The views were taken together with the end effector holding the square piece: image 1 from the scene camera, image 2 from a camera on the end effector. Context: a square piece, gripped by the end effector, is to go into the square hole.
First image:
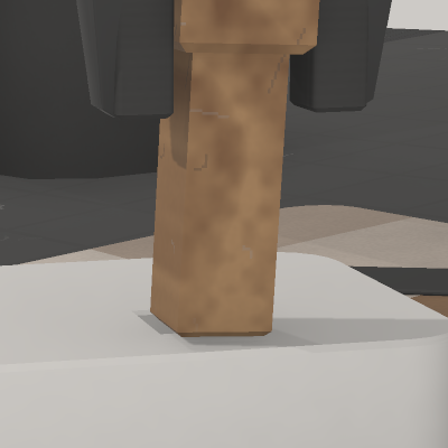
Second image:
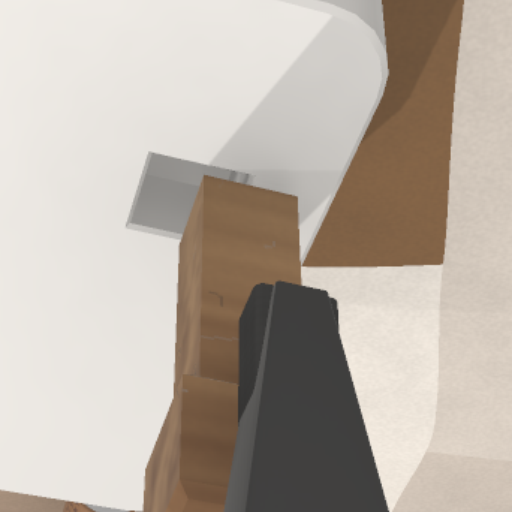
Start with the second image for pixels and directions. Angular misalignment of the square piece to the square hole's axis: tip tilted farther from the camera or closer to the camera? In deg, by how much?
3° farther

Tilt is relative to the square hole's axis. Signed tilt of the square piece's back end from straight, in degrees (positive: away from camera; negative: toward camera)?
-3°

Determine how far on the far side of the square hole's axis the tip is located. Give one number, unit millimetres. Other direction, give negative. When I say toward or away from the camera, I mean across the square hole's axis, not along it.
1.5
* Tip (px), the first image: (209, 327)
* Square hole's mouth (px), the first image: (195, 319)
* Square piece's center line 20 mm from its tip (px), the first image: (220, 131)
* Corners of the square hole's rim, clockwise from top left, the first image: (136, 311), (226, 306), (257, 327), (163, 332)
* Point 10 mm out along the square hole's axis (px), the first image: (196, 225)
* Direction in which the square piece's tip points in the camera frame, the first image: [-0.03, 0.98, 0.19]
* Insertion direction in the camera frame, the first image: [0.01, 0.98, 0.20]
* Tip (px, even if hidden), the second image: (237, 217)
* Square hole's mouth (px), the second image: (188, 202)
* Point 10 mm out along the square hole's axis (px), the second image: (185, 274)
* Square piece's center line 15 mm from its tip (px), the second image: (237, 322)
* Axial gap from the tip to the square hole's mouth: 0.4 mm
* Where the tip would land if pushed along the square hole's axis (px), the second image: (237, 214)
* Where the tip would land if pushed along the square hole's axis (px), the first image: (209, 330)

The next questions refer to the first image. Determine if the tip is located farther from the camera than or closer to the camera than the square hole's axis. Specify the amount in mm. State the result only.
5.1 mm closer

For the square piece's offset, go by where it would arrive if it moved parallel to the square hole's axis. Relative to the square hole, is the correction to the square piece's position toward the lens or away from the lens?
Away from the lens
